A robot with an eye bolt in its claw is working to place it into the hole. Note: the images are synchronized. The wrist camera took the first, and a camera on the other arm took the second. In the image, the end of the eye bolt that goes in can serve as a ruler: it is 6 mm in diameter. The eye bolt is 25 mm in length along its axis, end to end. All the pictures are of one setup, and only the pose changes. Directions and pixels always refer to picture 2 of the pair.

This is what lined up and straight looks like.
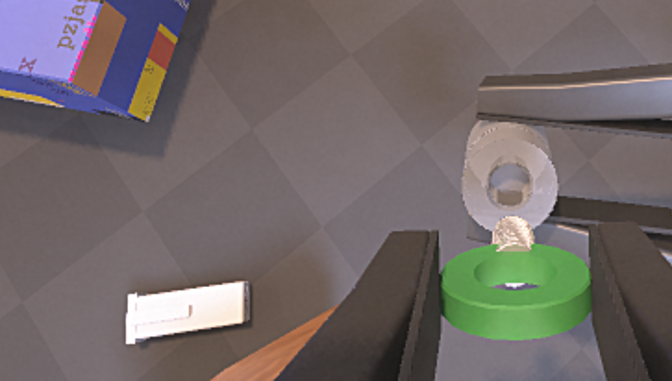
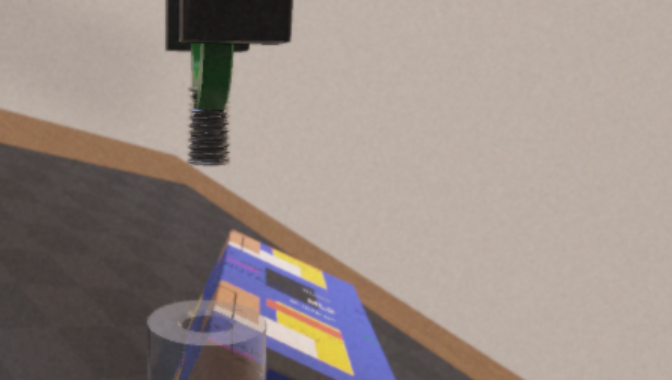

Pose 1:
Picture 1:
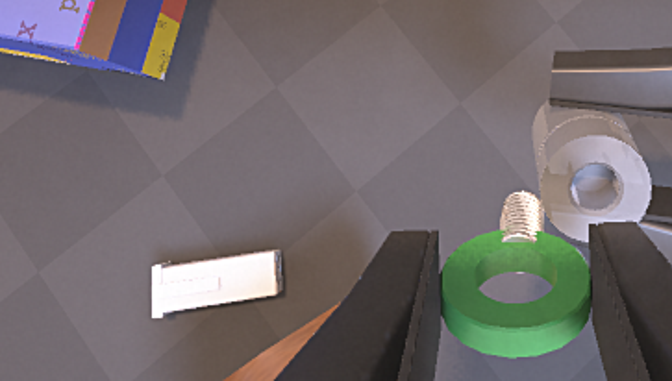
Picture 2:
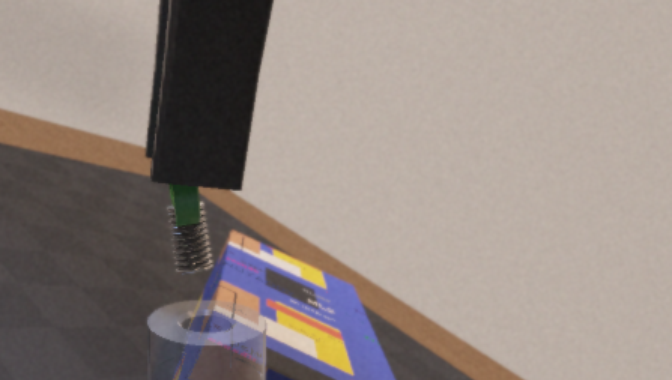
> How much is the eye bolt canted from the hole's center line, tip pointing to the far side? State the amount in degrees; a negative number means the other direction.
-5

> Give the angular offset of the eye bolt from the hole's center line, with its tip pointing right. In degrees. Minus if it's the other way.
9

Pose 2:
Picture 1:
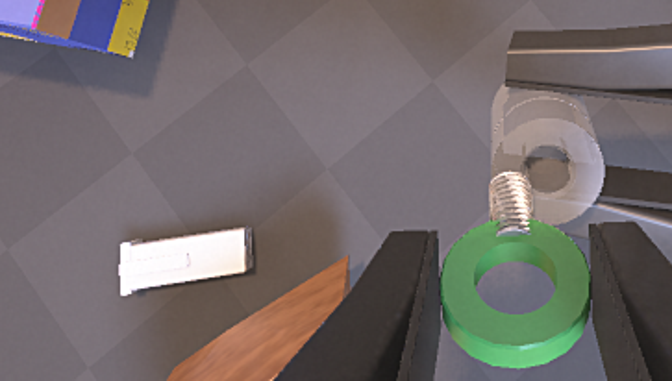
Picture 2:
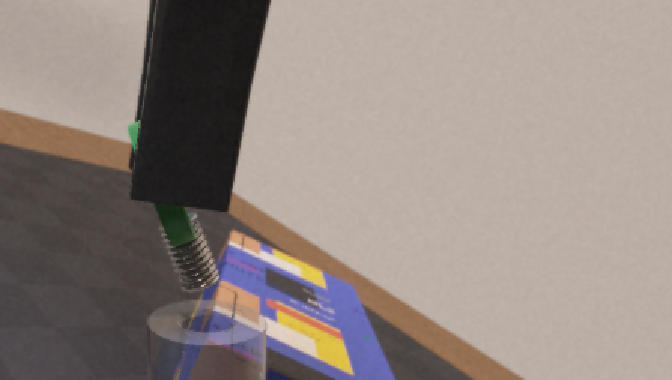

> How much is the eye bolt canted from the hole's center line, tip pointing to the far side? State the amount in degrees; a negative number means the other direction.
3

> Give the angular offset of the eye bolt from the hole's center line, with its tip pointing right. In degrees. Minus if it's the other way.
21

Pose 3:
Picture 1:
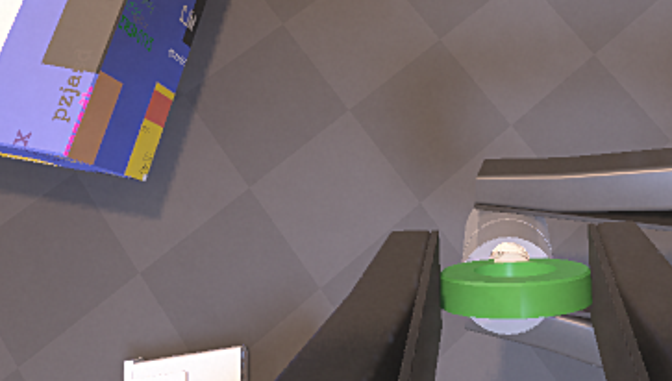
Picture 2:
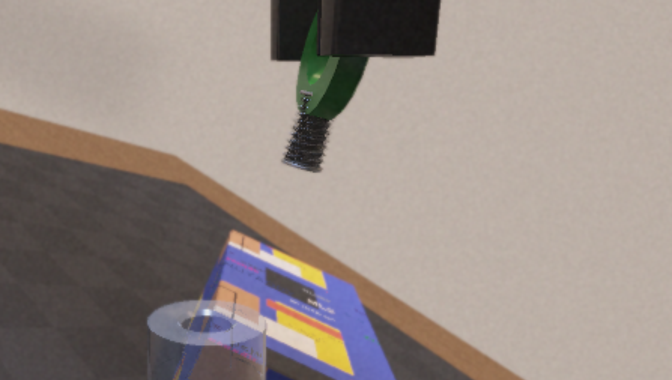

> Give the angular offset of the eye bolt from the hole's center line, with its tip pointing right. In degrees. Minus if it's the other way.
-14

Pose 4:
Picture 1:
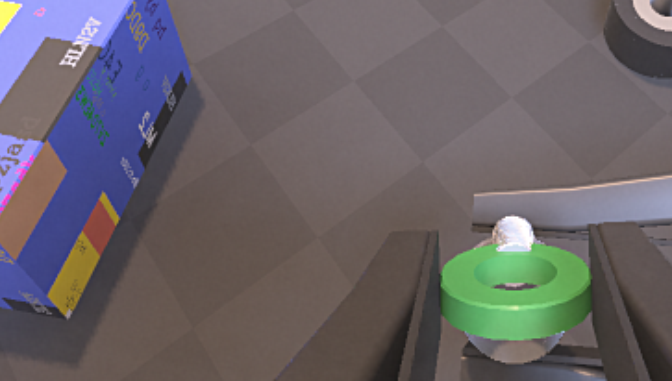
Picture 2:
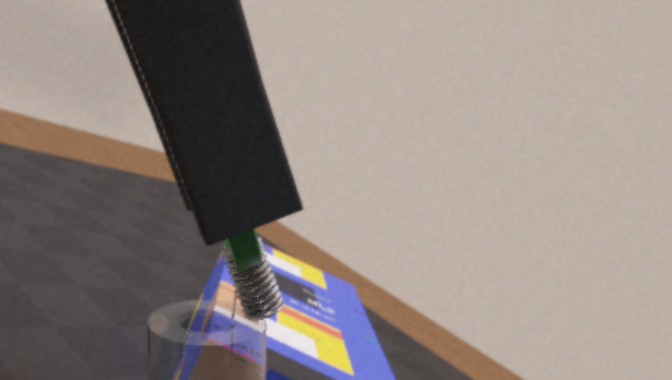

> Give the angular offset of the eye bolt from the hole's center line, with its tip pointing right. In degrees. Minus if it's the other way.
20

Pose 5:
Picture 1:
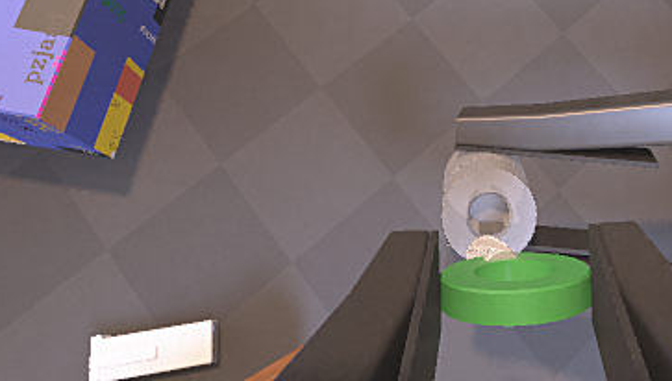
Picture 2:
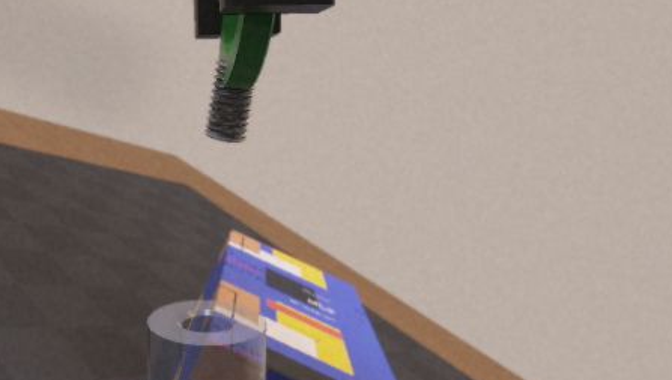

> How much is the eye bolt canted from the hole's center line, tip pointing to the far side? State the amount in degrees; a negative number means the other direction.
10

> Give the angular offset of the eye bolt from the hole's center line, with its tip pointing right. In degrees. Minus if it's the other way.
-9
